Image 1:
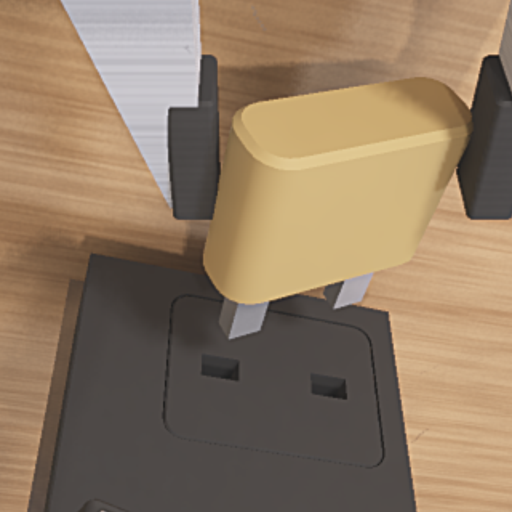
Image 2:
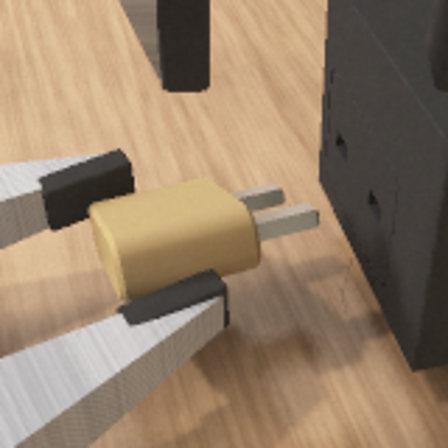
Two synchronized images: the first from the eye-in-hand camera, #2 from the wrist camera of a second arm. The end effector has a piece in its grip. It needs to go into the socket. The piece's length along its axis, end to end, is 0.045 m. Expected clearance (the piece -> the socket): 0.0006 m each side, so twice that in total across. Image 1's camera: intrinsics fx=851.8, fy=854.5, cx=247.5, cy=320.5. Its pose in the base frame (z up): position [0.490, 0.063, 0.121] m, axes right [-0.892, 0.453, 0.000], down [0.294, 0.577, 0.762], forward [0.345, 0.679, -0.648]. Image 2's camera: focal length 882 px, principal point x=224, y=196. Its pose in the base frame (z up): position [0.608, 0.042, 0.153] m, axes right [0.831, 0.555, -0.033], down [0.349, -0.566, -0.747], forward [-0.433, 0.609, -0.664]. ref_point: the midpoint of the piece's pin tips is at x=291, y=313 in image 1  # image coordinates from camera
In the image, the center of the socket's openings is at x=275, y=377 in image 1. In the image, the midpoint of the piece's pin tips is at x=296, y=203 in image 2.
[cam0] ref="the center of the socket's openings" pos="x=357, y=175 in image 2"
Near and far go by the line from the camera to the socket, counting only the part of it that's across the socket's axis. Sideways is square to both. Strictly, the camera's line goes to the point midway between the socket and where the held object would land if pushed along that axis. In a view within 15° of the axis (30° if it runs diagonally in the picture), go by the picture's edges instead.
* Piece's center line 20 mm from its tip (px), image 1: x=318, y=236
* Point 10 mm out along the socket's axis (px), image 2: x=315, y=183
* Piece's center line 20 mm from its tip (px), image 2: x=212, y=223
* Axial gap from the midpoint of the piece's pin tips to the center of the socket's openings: 14.8 mm
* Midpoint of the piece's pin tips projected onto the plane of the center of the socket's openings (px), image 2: x=358, y=191
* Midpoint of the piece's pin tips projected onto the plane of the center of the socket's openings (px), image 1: x=267, y=360
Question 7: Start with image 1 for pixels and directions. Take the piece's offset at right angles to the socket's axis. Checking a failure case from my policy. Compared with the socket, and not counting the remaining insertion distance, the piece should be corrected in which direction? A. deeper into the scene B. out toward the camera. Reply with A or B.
B
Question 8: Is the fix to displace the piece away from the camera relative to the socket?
No
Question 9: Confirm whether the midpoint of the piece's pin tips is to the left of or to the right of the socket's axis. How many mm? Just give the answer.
Left, 2.8 mm
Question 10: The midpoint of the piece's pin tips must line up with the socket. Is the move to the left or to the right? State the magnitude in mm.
Right, 2.8 mm
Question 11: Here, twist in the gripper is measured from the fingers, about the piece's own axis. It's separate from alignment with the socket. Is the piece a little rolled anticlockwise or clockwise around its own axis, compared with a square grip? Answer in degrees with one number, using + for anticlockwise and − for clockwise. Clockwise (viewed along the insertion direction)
27
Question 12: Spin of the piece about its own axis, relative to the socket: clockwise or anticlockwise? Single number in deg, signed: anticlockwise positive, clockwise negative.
27
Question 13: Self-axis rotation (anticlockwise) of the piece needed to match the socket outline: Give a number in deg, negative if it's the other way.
-27
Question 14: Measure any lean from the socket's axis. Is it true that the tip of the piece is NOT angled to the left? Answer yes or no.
yes
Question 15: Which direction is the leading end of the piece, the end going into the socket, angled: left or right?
right
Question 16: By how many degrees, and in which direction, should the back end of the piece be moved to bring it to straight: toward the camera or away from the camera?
3°, away from the camera
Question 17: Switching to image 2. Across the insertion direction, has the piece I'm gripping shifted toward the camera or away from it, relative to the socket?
It has shifted away from the camera.
